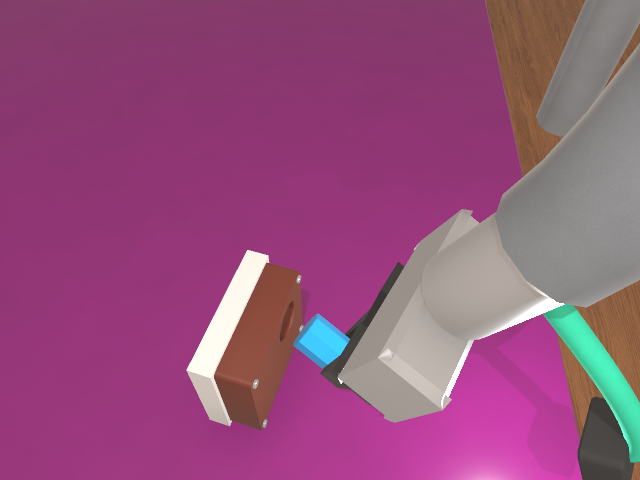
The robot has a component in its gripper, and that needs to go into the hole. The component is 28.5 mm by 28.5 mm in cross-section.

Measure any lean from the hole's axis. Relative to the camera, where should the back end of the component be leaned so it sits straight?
Toward the camera
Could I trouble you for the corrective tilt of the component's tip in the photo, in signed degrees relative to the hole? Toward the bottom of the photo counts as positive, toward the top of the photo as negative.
+22°
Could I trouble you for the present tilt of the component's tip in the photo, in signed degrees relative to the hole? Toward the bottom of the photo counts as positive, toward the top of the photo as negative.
-22°
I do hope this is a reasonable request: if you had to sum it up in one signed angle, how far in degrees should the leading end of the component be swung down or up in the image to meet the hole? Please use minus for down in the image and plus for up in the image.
-22°
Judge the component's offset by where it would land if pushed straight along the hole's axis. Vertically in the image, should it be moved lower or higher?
Higher
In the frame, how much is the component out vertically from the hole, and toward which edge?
1.7 mm, toward the bottom edge
